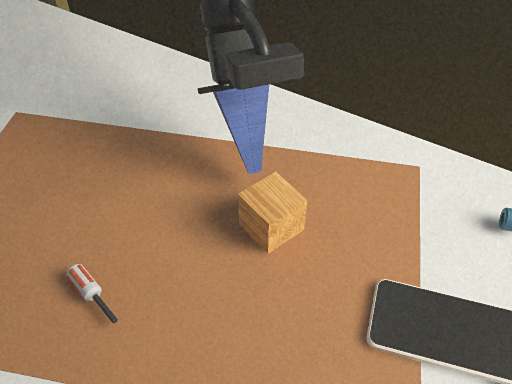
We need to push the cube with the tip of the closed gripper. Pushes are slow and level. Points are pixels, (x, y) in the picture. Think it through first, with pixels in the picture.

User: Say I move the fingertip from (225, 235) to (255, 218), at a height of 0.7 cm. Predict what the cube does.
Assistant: Center of mass: (271, 212)
Looking along the push, its line passes 1.6 cm left of the center of mass.
Pushing on the left turns it clockwise.
Answer: It slides, and turns clockwise by about 40° (seen from above).
